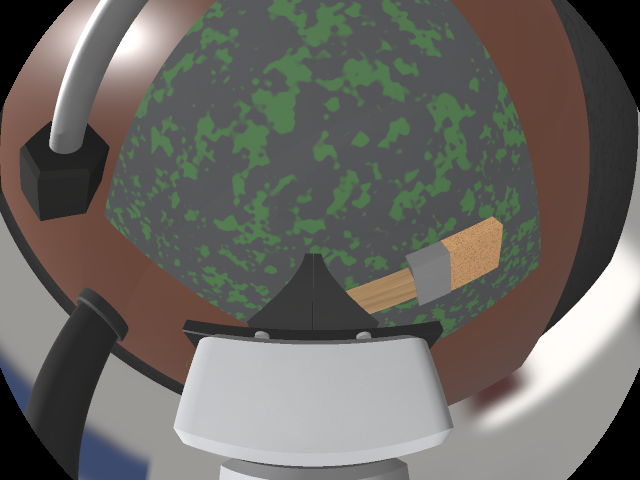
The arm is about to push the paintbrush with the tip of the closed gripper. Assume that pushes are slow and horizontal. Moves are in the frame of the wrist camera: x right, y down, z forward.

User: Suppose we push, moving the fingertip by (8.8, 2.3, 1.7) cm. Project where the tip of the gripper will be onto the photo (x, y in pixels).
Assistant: (435, 285)

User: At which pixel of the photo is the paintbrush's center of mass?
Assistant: (412, 282)

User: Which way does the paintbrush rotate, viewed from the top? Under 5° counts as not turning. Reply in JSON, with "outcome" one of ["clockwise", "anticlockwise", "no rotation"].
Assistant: {"outcome": "no rotation"}
